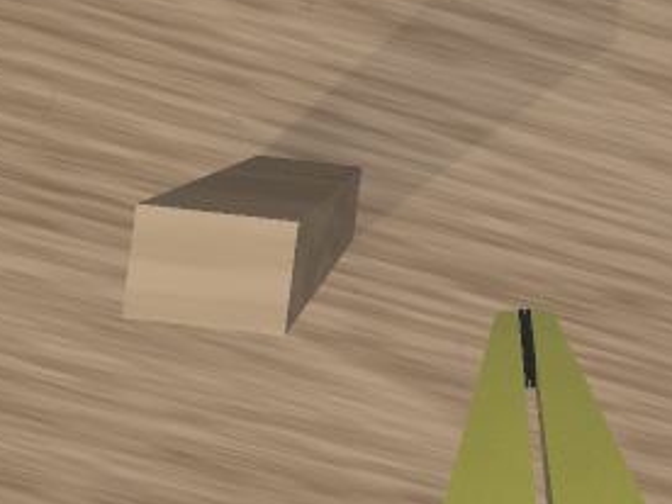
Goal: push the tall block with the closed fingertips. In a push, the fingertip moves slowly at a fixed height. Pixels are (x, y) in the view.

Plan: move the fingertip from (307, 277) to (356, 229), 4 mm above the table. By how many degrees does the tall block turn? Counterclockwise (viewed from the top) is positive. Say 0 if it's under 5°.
16
